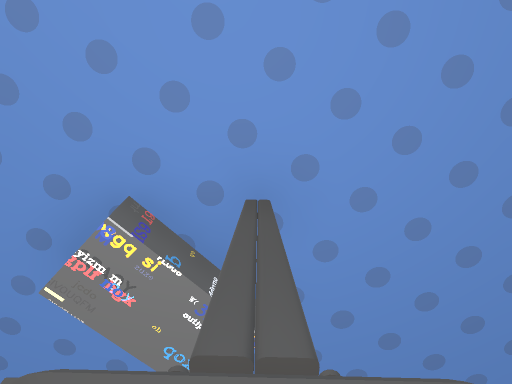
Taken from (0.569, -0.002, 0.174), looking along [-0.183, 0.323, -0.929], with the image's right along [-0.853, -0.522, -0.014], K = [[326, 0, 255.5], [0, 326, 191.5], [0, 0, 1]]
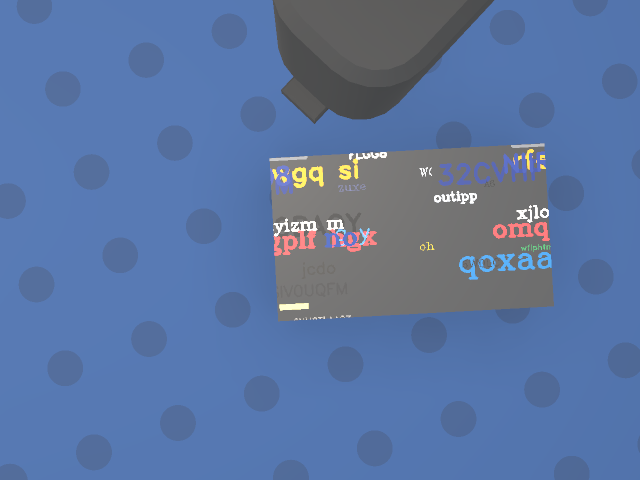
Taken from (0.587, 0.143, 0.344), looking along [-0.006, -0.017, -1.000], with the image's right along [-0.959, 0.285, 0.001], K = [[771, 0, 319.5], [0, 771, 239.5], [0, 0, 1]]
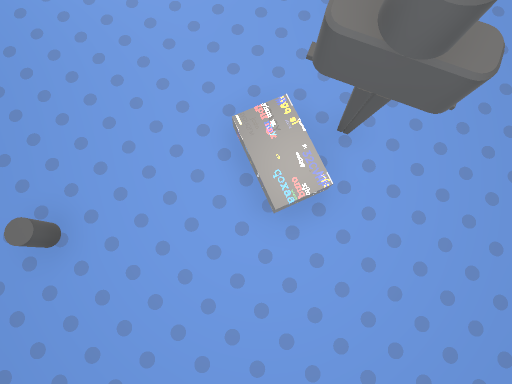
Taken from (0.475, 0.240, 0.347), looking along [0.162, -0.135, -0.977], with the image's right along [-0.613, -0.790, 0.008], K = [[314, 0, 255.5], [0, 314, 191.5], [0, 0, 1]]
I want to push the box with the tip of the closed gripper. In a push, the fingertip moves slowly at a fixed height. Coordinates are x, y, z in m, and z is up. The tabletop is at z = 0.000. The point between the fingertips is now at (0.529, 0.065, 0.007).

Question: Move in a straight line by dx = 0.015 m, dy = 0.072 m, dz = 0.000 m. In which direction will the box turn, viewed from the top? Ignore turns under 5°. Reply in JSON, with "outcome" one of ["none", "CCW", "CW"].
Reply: {"outcome": "none"}
